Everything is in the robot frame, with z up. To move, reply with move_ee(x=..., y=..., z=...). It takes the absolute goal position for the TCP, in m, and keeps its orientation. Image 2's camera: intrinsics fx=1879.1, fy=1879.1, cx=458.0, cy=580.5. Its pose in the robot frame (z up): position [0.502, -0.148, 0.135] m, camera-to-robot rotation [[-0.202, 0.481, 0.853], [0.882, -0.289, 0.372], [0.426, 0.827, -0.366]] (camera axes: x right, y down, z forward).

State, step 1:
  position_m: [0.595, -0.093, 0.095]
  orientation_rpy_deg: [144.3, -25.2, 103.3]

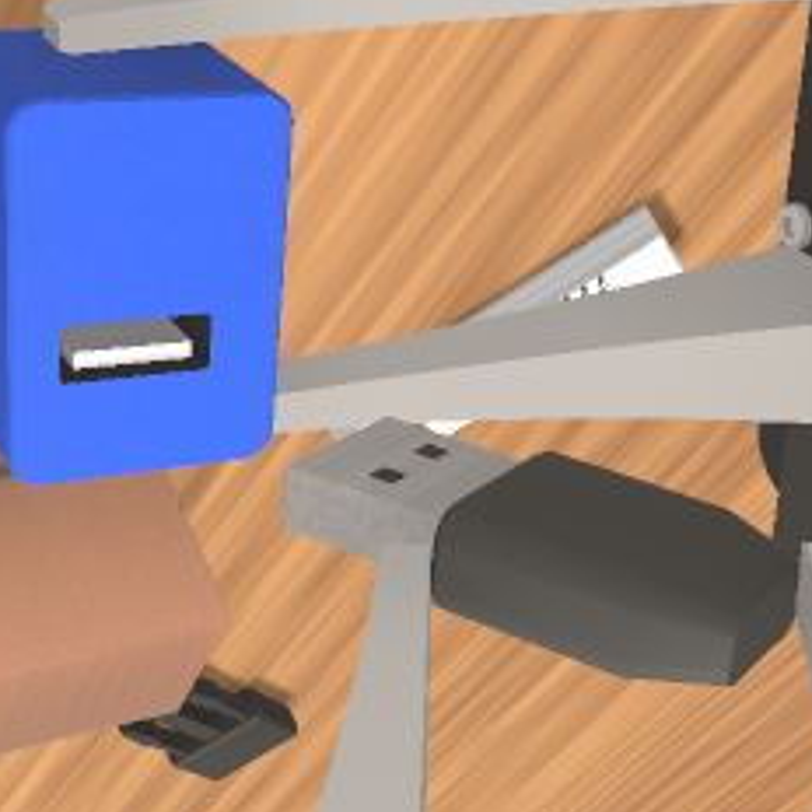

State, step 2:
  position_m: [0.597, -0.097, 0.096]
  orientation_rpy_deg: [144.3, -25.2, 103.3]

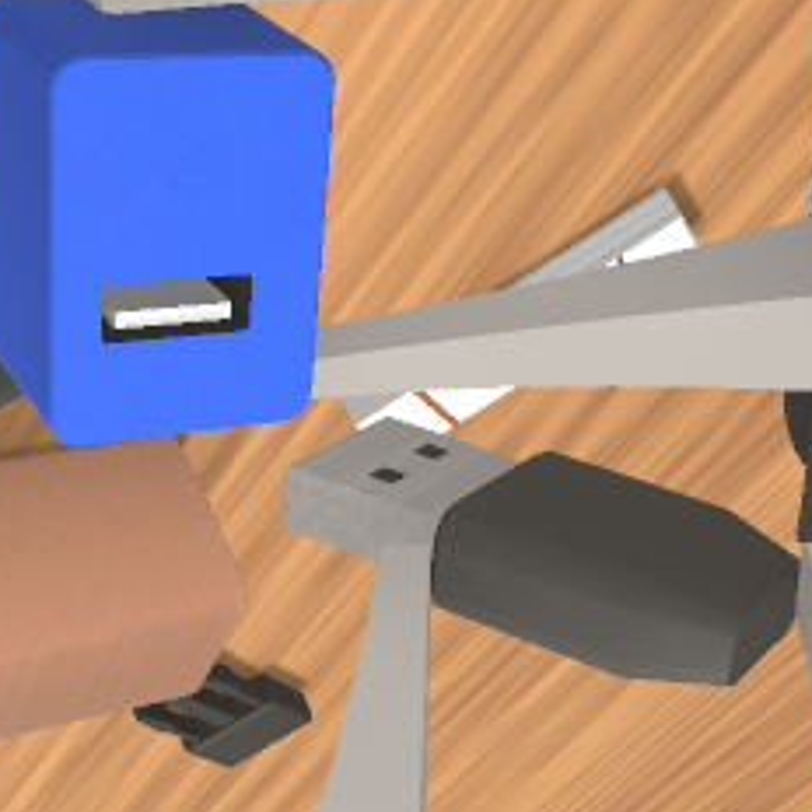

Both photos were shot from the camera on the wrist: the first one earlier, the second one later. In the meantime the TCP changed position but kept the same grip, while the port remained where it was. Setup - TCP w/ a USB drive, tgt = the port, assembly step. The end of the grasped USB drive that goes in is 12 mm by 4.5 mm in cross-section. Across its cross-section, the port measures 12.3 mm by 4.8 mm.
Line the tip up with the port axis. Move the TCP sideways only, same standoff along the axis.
move_ee(x=0.597, y=-0.097, z=0.096)

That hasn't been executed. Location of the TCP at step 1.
[0.595, -0.093, 0.095]

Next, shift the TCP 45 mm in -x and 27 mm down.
move_ee(x=0.552, y=-0.097, z=0.069)
